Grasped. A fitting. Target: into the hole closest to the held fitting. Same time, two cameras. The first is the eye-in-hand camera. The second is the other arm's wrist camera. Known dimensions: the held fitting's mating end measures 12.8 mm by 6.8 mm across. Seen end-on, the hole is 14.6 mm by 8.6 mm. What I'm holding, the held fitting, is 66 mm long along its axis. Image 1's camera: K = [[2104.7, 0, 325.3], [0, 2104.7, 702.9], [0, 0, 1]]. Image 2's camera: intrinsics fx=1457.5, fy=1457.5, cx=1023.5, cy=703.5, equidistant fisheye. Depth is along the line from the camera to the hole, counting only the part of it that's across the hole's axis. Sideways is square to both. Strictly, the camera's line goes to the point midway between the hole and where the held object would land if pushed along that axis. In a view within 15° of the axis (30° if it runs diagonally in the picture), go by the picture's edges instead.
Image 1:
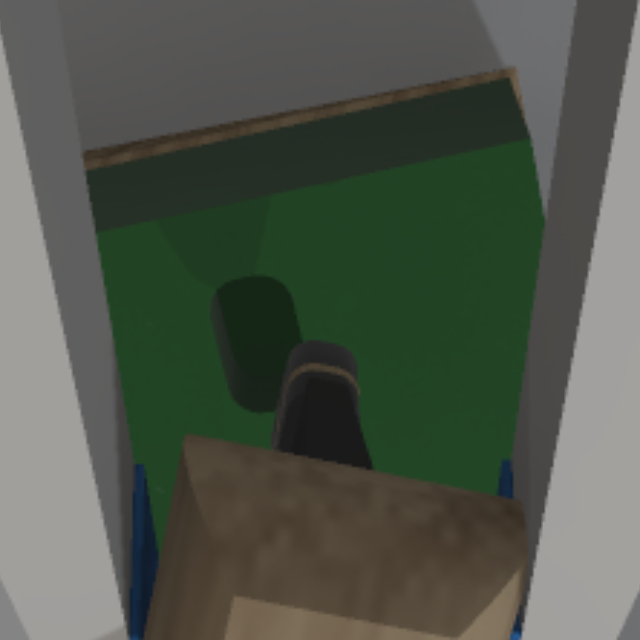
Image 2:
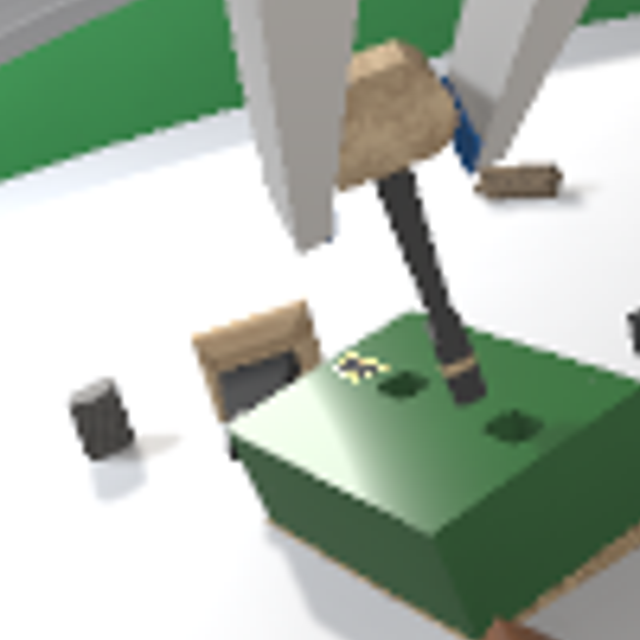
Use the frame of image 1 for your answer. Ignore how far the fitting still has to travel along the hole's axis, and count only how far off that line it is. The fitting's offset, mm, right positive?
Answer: 6 mm
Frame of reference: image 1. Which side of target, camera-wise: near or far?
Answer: Far.
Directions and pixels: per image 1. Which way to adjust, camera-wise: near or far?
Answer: Near.
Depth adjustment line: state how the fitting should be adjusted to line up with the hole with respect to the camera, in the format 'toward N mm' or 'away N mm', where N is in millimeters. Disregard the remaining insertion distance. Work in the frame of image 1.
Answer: toward 2 mm
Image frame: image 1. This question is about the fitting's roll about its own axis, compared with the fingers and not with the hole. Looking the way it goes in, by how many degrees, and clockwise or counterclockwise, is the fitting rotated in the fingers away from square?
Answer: It's rotated 13° clockwise away from square.
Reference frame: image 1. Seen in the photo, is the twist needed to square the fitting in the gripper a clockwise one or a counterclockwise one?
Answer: It's a counterclockwise twist.
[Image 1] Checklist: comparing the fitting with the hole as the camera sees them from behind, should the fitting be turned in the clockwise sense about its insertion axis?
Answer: No
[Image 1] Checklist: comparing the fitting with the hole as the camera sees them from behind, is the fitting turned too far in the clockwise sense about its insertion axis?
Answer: Yes
